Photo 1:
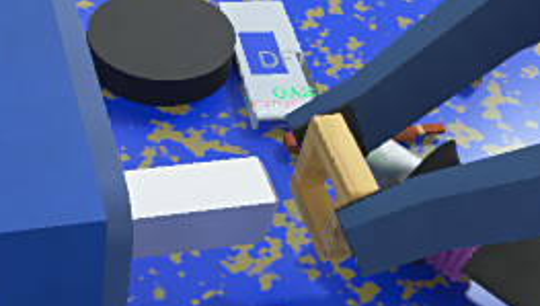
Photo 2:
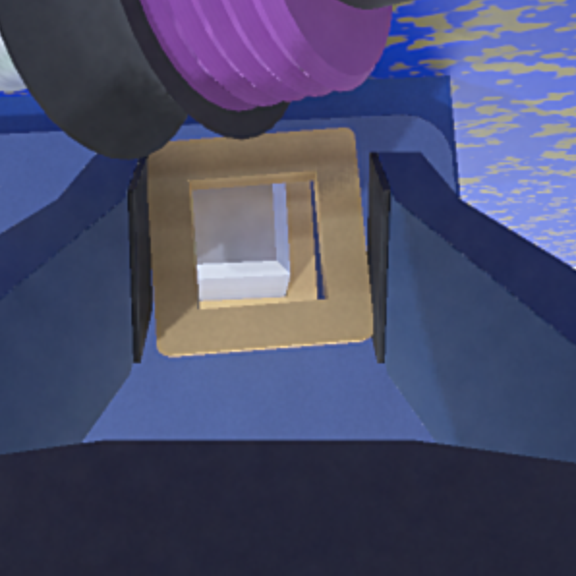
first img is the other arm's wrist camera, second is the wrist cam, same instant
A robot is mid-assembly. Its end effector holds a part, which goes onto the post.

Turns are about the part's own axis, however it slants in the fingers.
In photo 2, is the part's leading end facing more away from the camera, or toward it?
away
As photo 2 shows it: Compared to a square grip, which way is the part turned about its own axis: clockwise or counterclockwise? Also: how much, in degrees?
counterclockwise, 5 degrees
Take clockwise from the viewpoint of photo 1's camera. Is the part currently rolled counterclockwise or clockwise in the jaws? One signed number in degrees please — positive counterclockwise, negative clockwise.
-5
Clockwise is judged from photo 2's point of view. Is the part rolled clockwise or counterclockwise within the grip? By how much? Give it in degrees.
counterclockwise, 5 degrees
